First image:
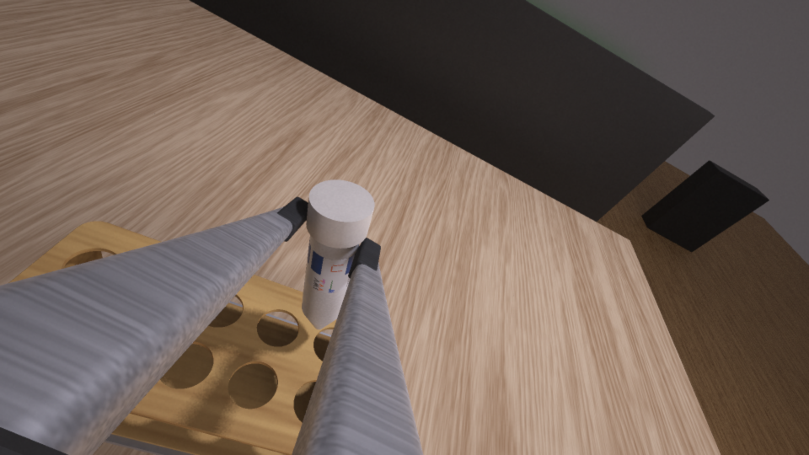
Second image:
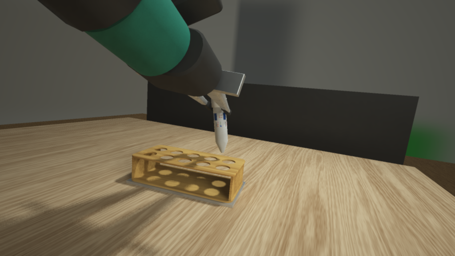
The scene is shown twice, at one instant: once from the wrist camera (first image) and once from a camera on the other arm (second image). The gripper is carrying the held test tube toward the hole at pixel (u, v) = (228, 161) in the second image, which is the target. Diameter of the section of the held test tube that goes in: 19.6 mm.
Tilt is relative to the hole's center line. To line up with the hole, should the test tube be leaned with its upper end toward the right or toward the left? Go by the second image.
Its upper end should be leaned toward the right.
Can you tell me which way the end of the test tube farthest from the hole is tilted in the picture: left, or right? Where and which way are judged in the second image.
Left
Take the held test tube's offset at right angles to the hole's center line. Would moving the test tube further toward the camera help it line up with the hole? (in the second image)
Yes
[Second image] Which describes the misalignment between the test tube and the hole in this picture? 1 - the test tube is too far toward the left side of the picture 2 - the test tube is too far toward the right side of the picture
1
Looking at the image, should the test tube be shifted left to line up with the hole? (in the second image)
No
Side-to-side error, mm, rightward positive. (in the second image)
-11.0 mm
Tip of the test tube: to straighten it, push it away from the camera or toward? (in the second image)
Away
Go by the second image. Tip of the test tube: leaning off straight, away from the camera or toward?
Toward
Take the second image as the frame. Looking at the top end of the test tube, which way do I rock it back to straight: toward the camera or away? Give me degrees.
Toward the camera, 3°
